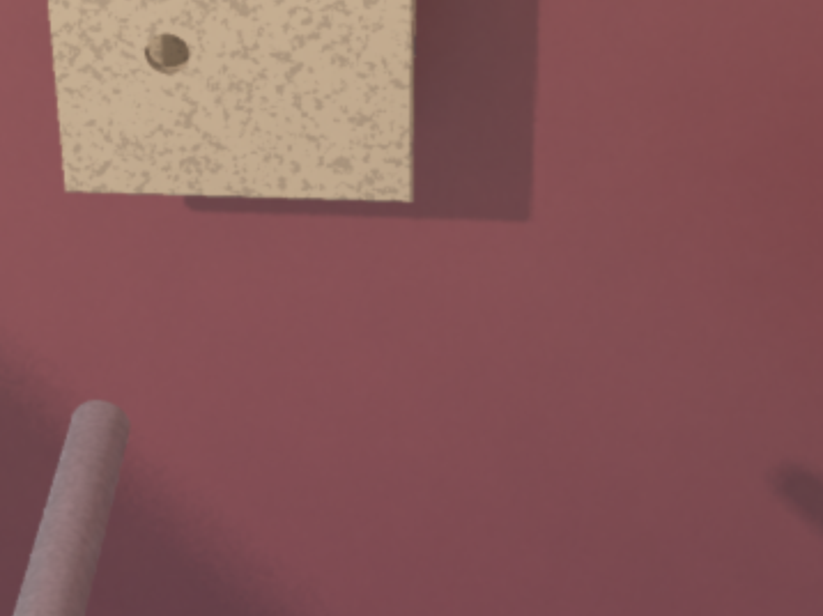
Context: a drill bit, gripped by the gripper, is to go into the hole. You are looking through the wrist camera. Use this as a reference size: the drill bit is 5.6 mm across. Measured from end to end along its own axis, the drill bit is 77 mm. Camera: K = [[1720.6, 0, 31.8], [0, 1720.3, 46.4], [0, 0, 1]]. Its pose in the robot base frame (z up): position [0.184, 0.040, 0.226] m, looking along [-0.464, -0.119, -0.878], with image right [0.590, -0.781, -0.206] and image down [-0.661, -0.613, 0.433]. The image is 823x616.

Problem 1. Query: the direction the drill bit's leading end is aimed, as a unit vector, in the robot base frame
[0.00, 0.00, -1.00]

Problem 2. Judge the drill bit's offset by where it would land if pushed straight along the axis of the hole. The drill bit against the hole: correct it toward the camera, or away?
toward the camera

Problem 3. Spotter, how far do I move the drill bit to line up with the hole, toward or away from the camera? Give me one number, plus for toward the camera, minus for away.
+1 mm

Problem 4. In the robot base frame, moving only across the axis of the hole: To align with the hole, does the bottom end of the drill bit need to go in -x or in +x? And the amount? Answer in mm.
1 mm -x

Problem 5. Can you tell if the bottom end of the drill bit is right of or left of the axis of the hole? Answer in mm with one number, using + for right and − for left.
+4

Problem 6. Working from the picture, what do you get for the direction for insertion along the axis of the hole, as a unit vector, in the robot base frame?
[0.00, 0.00, -1.00]

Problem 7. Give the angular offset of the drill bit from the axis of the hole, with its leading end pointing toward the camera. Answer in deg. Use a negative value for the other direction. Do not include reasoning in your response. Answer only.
0
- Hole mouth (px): (167, 54)
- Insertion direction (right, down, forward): [0.21, -0.43, 0.88]
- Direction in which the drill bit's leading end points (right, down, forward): [0.21, -0.43, 0.88]
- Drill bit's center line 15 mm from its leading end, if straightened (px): (73, 527)
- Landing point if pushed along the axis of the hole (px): (197, 71)
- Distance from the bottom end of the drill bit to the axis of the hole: 5 mm
